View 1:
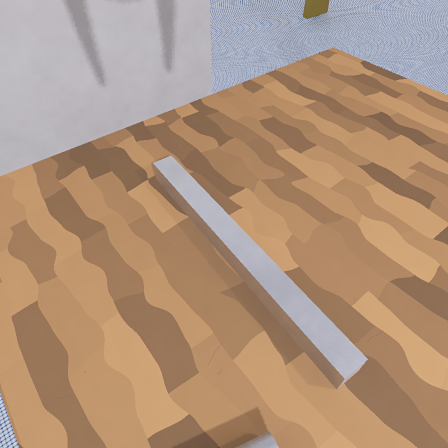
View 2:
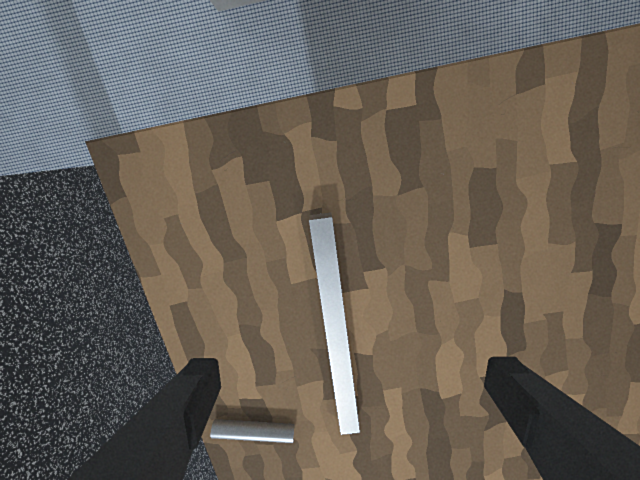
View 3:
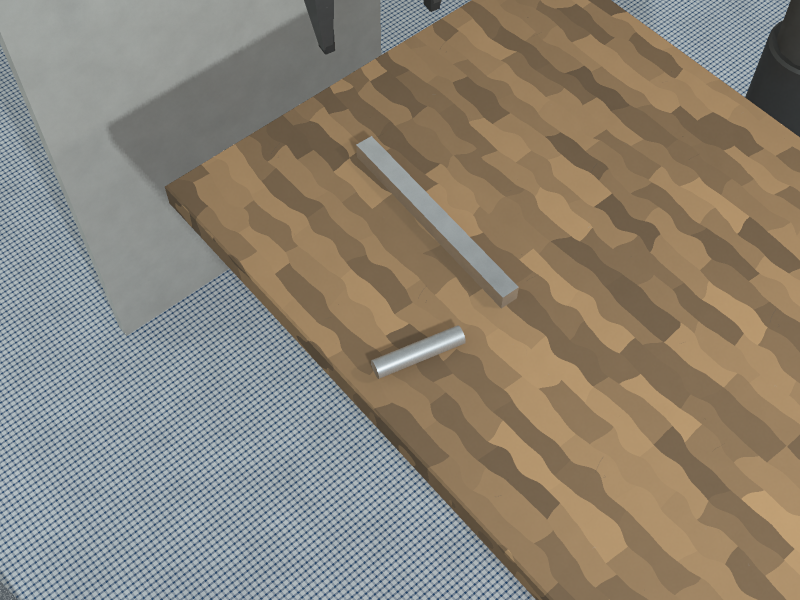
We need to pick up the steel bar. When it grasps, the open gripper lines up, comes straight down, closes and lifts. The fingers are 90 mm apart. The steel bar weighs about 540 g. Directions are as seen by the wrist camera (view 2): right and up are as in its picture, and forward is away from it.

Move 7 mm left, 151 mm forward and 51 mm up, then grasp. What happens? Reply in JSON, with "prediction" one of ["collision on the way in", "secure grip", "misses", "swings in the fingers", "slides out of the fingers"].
{"prediction": "swings in the fingers"}

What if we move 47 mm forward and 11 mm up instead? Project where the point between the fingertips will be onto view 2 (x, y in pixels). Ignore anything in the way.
(342, 310)

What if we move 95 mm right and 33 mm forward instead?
(559, 341)

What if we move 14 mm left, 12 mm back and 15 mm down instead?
(311, 438)

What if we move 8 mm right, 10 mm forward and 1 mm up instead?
(370, 358)

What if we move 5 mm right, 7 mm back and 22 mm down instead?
(369, 450)

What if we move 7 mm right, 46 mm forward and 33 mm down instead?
(356, 402)

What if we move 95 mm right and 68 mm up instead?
(633, 172)
